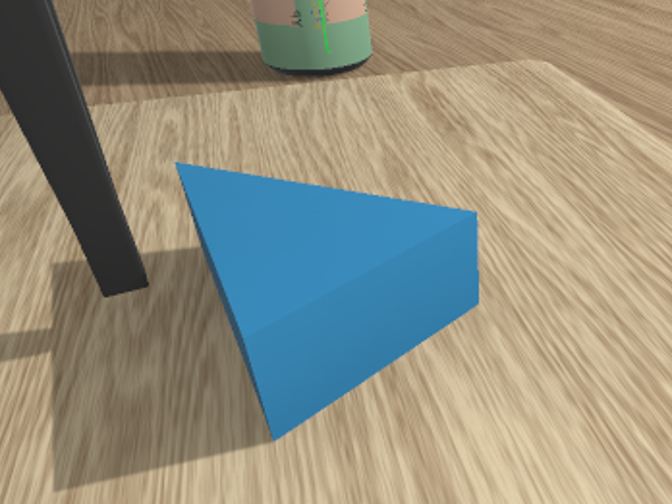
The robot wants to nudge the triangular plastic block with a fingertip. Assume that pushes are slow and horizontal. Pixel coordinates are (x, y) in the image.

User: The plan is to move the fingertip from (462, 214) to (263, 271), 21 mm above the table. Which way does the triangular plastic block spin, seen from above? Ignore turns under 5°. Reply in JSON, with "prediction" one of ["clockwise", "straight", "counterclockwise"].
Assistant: {"prediction": "clockwise"}
